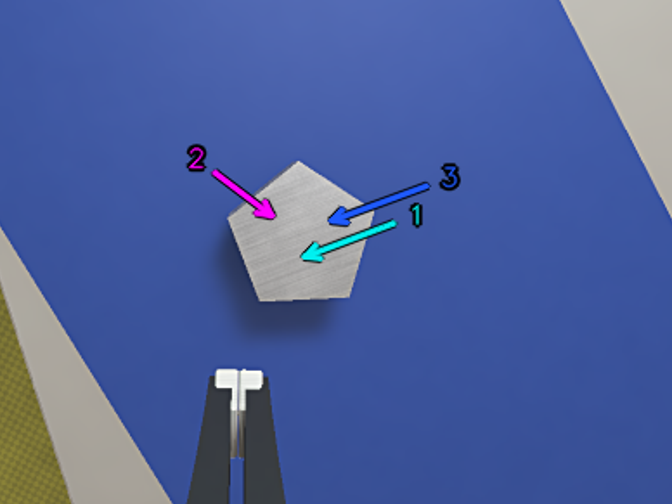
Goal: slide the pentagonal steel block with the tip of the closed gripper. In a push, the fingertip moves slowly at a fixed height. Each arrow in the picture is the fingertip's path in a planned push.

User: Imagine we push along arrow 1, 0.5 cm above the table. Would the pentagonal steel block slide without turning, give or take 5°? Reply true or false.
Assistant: false
